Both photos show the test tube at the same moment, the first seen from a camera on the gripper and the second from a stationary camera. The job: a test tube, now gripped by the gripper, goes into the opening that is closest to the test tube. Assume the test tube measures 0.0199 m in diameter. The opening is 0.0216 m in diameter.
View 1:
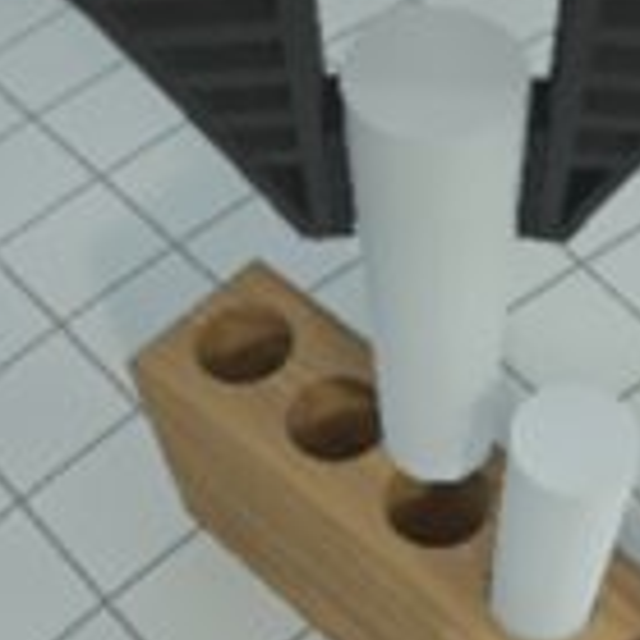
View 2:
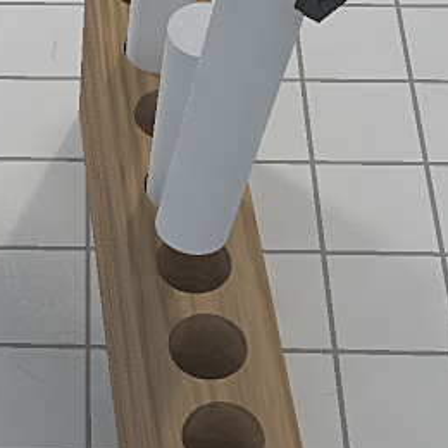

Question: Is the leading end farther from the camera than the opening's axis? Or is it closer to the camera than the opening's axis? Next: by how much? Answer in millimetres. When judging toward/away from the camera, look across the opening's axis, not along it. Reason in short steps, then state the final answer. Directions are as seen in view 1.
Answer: View 1: leading end at (438, 434), opening at (436, 501)
View 2: leading end at (191, 229), opening at (193, 262)
Let g be the gap along the axis, d the offset away from view 1's camera, and s the offset to the right in view 1
s ≈ 0.1 mm
In view 1 it looks 12.8 mm out along the axis: 0.45 g + 0.89 d = 12.8
In view 2 it looks 8.5 mm out along the axis: 0.6 g - 0.69 d + 0.4 s = 8.5
Solving: g = 19.4 mm, d = 4.6 mm
So: 4.6 mm farther
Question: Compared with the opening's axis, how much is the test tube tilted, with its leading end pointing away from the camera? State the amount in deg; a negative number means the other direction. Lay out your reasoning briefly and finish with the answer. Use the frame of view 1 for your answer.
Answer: Leading end at (438, 434)
50 mm back along its center line: (437, 313)
If it were straight, that would be at (441, 274)
The difference has a component of 37.0 px closer to the camera
At about 5.15 px/mm, that's 37.0 / 5.15 = 7.2 mm
Its rear end leans asin(7.2 / 50) = 8° that way, so its leading end points farther from the camera
So: 8
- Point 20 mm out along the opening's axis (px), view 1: (437, 452)
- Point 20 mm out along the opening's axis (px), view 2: (202, 218)
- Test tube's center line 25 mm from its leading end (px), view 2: (212, 161)
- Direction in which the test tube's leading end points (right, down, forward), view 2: [-0.07, 0.58, 0.81]
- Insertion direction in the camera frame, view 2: [0.03, 0.50, 0.86]
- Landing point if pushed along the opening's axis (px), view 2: (183, 272)
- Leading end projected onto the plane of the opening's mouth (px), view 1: (437, 481)
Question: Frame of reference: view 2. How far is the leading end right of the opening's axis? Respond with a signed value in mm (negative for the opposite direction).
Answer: -2.4
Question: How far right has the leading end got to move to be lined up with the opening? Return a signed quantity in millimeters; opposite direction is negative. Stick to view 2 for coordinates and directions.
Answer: 2.4
